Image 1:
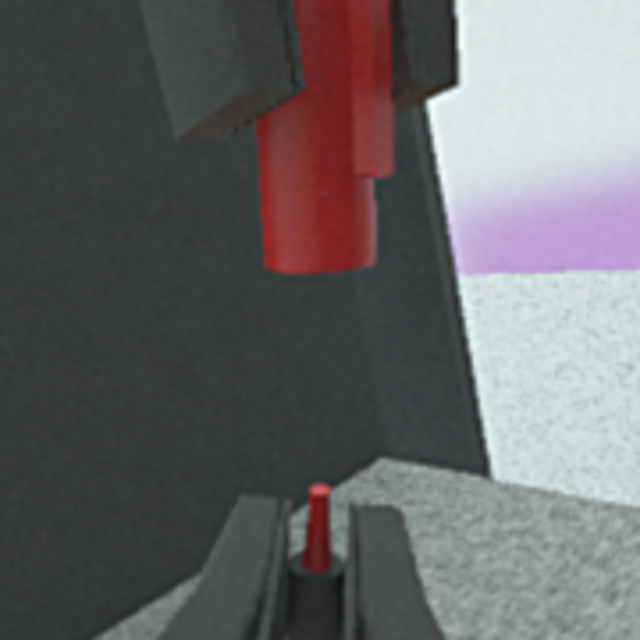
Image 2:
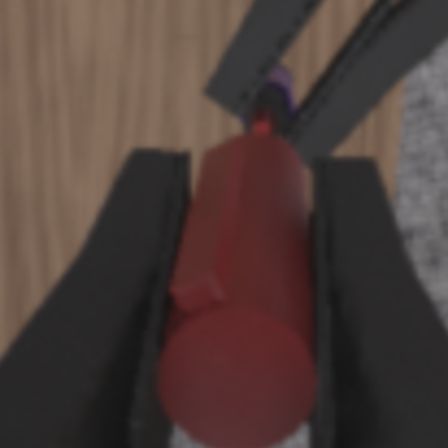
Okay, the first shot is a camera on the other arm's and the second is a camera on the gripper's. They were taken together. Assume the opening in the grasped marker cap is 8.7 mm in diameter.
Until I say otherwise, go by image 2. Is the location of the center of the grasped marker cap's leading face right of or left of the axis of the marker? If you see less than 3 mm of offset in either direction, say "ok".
ok
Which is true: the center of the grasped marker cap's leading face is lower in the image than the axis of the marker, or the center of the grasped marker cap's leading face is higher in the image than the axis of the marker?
Lower
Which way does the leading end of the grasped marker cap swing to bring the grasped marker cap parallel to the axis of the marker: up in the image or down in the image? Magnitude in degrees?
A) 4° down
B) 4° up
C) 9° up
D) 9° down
D
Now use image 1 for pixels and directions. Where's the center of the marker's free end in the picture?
[320, 490]
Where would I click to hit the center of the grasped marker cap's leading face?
[320, 265]
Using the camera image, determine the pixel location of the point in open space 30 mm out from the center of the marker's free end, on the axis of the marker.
[331, 249]
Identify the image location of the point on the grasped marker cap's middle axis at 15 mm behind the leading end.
[313, 125]
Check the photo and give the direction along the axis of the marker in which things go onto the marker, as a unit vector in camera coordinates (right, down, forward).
[-0.01, 0.92, 0.40]
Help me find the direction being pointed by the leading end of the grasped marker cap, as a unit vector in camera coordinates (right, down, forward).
[0.06, 0.96, 0.27]
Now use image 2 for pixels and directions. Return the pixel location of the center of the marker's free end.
[262, 129]
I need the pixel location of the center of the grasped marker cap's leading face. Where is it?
[254, 180]
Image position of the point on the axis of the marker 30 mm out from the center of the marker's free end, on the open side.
[256, 163]
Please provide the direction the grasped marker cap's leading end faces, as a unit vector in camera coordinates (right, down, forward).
[0.08, -0.20, 0.98]
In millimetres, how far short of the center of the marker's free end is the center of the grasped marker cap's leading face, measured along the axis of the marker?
27.6 mm
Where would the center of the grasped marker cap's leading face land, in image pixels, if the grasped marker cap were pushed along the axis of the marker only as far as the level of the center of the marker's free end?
[260, 146]
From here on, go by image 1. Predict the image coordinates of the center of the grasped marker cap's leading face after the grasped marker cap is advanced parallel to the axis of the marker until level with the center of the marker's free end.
[311, 480]
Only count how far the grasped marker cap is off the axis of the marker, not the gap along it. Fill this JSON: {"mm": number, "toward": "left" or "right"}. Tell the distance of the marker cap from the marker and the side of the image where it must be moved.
{"mm": 1.1, "toward": "right"}
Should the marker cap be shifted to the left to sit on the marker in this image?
No
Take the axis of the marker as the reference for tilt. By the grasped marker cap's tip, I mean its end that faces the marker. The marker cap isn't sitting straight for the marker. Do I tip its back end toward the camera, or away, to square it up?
Toward
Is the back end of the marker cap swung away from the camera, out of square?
Yes
